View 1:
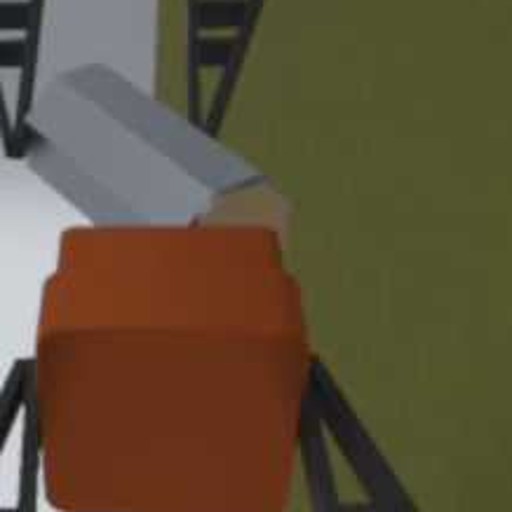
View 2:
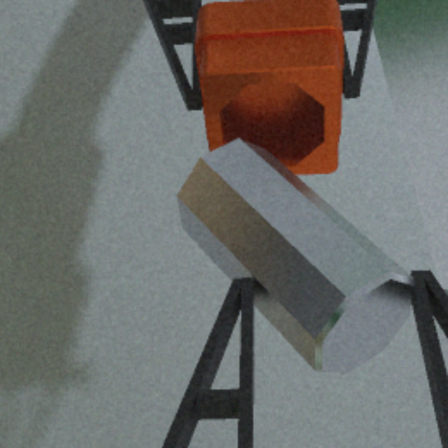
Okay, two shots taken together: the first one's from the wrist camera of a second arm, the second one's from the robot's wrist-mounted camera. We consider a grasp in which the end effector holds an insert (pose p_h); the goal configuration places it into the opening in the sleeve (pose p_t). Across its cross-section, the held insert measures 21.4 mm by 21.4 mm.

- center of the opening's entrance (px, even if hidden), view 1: (166, 312)
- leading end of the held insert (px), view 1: (235, 247)
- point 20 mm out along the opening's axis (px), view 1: (164, 232)
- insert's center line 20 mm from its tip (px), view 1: (159, 188)
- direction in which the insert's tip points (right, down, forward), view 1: [0.52, 0.58, -0.63]
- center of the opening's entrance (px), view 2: (272, 127)
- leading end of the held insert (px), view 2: (222, 187)
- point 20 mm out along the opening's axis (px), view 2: (274, 191)
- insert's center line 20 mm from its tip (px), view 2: (280, 243)
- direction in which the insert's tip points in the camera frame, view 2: [-0.57, -0.61, 0.55]
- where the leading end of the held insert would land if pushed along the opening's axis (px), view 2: (224, 132)
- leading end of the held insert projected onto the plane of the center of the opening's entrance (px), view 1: (242, 317)
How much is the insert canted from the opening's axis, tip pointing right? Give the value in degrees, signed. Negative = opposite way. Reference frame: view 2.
-34
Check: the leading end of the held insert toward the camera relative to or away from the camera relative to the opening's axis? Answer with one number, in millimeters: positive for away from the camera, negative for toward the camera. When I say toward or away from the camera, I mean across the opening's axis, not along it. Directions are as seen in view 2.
1
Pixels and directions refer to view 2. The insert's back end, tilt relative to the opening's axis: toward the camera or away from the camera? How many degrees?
toward, 3°
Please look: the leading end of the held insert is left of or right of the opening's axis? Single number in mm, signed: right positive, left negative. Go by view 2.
-10
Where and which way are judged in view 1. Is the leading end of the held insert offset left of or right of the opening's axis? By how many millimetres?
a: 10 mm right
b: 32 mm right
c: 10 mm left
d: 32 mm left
a
